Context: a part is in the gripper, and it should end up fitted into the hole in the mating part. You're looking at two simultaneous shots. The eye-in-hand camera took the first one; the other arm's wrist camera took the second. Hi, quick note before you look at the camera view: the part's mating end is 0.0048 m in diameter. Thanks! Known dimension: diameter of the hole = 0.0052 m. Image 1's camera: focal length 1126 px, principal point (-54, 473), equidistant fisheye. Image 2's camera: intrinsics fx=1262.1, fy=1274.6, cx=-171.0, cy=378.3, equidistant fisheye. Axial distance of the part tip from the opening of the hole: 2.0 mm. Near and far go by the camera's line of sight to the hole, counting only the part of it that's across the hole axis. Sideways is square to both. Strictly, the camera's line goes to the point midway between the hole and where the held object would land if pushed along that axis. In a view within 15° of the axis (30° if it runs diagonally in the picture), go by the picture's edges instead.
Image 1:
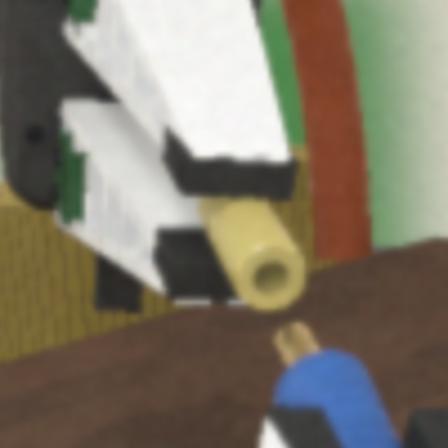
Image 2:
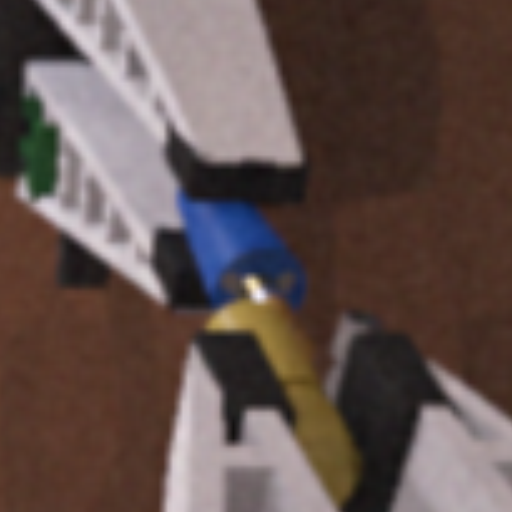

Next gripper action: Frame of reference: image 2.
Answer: Shift the part 4.3 mm left and 7.5 mm closer to the camera. Then slide it straight in.
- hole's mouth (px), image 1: (271, 278)
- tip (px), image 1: (292, 337)
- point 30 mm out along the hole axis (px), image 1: (335, 393)
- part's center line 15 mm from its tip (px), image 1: (322, 394)
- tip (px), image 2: (295, 355)
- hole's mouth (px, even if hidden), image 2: (244, 336)
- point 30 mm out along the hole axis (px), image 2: (182, 218)
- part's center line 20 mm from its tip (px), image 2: (249, 272)
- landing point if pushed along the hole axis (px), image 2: (300, 364)
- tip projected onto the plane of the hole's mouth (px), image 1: (288, 330)
